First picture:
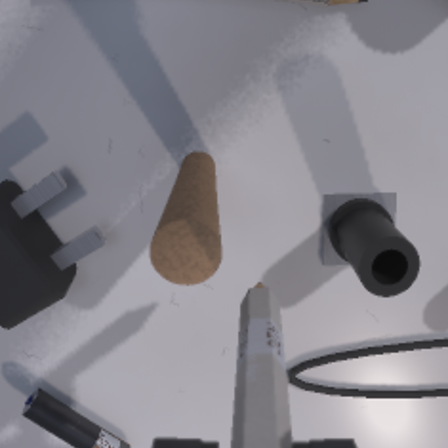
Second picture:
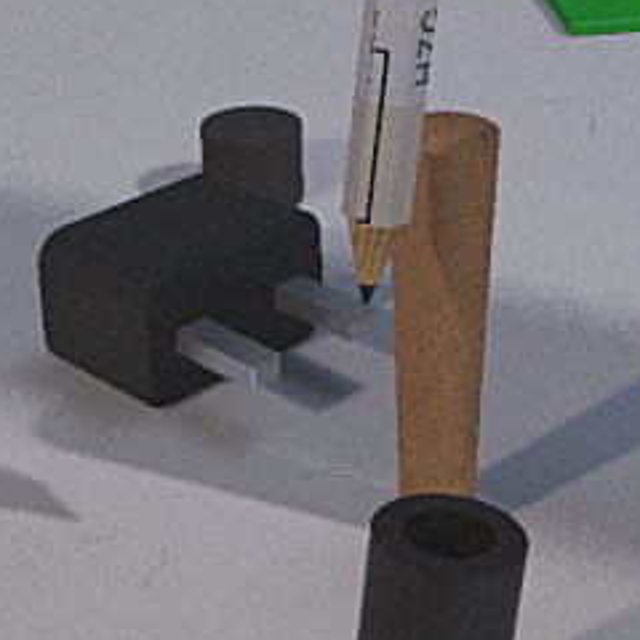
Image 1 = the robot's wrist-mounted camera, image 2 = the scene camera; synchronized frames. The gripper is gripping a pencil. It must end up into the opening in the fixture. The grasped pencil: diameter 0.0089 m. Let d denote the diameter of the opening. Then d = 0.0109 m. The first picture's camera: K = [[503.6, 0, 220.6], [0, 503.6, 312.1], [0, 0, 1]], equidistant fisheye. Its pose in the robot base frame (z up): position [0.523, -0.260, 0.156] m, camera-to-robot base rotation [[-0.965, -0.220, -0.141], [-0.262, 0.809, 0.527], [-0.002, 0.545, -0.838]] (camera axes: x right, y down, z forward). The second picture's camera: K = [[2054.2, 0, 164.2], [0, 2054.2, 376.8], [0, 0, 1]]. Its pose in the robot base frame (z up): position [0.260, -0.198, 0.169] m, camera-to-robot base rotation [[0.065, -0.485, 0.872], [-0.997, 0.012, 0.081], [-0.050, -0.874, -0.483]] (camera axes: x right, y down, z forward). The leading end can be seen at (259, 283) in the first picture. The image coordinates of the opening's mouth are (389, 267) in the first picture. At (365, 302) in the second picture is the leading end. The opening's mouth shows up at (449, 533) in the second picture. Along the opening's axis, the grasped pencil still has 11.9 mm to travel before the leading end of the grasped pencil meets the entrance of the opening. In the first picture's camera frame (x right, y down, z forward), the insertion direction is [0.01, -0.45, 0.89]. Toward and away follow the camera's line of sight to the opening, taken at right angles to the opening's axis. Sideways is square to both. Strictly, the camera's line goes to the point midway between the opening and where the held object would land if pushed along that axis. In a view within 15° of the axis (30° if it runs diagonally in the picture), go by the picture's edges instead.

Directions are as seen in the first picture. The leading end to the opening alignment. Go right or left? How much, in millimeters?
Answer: right, 33.0 mm
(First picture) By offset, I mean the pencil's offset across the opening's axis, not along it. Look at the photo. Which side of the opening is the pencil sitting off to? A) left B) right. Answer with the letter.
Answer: A
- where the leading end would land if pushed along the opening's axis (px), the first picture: (256, 266)
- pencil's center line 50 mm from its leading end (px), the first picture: (261, 401)
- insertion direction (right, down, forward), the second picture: [-0.06, 0.89, 0.46]
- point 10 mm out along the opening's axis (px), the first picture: (400, 281)
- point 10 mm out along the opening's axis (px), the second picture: (459, 458)
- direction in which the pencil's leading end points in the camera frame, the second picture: [-0.07, 0.91, 0.41]
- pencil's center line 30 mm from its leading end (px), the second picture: (392, 77)
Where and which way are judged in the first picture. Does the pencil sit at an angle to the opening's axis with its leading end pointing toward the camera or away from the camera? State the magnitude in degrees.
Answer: away, 2.7°
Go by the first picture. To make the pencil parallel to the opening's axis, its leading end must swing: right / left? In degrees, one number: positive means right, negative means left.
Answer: -1.9
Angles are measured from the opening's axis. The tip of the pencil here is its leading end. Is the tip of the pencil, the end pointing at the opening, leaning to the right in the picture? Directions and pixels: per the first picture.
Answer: Yes
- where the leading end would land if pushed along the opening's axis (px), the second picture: (356, 384)
